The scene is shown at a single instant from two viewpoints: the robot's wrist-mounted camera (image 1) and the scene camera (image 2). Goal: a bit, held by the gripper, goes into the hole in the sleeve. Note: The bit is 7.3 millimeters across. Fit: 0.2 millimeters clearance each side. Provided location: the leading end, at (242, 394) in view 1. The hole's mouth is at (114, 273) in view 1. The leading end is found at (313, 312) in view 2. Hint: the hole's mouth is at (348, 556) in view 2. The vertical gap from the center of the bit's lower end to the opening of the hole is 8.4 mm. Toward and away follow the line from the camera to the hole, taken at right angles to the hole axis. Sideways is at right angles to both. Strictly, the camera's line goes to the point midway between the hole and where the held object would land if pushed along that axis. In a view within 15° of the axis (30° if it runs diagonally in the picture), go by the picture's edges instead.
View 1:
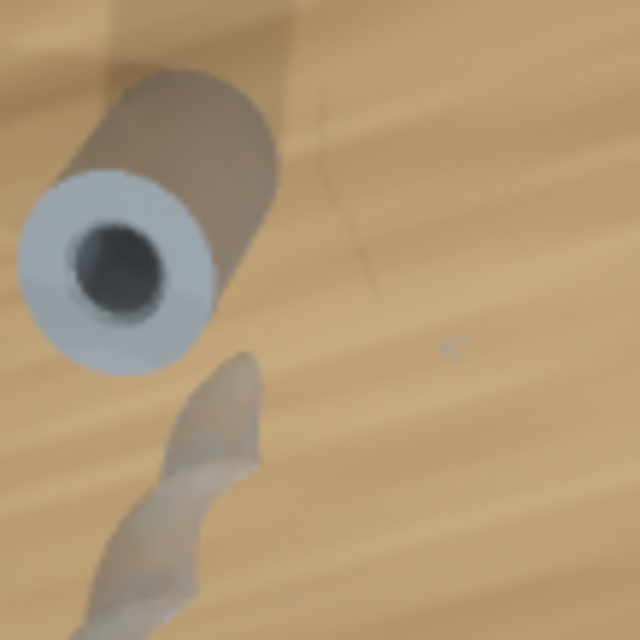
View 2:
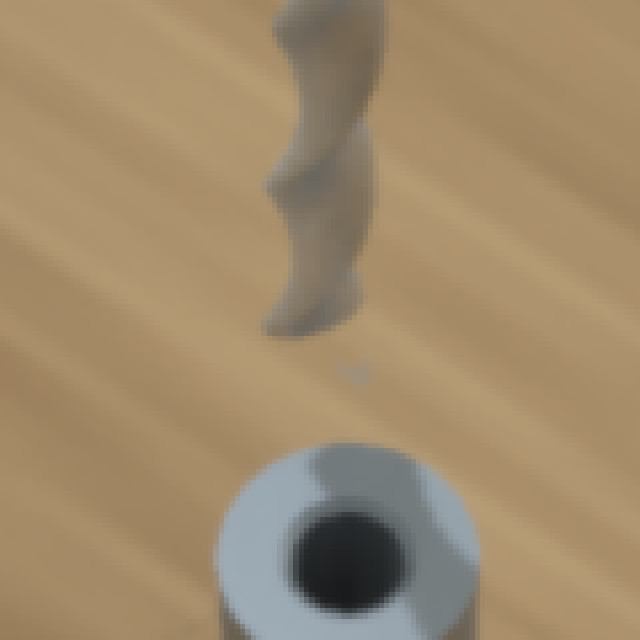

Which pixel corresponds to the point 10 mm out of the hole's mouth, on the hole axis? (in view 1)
(80, 324)

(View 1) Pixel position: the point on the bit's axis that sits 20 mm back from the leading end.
(173, 528)

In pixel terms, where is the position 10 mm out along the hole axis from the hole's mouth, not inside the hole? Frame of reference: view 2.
(347, 482)

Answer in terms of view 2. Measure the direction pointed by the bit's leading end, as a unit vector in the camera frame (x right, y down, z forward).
[-0.04, 0.45, 0.89]

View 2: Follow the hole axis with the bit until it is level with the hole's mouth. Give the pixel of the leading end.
(314, 377)

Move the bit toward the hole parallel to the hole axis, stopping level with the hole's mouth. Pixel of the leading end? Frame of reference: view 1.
(265, 348)

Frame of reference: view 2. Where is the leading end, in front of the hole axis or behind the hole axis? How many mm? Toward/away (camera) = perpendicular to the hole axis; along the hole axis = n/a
behind, 13.9 mm

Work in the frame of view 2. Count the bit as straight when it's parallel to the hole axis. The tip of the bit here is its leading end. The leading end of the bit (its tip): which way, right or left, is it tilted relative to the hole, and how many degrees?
Left, 2°

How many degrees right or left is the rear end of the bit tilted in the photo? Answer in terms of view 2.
2° right.

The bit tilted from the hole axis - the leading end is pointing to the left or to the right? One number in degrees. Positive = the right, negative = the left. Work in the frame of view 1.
0

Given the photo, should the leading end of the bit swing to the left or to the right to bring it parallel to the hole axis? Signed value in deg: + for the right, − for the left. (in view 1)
0
